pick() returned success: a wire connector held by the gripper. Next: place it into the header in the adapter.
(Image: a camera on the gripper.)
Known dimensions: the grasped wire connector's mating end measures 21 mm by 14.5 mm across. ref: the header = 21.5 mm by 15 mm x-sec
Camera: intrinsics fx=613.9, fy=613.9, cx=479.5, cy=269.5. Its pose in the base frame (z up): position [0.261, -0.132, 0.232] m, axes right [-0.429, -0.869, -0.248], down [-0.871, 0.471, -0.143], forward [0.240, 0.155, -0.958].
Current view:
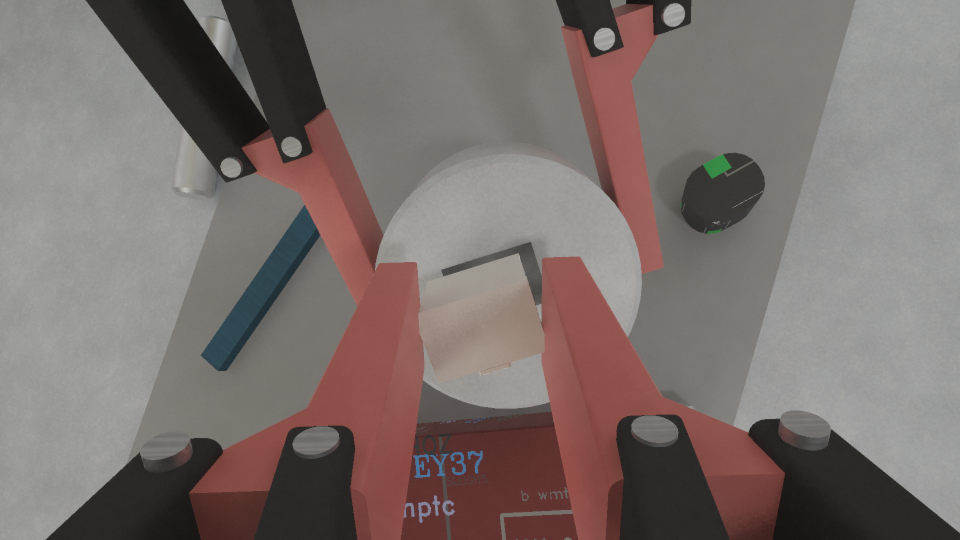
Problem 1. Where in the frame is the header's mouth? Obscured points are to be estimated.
(495, 285)
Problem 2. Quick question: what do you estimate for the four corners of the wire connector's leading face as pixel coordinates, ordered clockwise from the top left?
(427, 281), (518, 252), (537, 312), (448, 339)
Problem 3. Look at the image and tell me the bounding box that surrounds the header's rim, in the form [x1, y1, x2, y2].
[440, 241, 549, 327]
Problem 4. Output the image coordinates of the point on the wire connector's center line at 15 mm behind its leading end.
(482, 321)
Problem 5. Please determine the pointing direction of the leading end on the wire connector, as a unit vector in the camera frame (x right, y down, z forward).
[0.02, -0.28, 0.96]
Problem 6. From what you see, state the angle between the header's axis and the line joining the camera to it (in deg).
18
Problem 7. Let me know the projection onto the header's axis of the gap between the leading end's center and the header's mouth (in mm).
5.5
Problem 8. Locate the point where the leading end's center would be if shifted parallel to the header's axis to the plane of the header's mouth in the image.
(483, 289)
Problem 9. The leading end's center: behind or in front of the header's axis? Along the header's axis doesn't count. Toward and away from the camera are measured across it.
Behind
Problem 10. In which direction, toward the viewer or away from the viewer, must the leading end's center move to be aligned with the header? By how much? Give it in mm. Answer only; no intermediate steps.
0.9 mm toward
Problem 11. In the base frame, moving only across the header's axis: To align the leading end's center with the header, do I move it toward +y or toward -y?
-y
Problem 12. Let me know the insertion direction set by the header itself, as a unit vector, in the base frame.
[0.47, 0.00, -0.88]
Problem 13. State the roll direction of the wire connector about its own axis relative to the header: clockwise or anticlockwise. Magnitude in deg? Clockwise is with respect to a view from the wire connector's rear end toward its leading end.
0°
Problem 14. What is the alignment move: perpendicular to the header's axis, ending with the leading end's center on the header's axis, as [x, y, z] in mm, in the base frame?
[-0.6, -2.9, -0.3]
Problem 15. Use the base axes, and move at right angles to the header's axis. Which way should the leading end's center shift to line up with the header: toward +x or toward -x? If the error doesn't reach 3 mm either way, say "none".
none
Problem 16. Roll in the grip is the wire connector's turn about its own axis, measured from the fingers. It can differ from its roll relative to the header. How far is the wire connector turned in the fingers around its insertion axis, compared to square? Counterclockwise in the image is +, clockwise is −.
16°
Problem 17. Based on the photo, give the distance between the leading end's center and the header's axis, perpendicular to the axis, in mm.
3.0
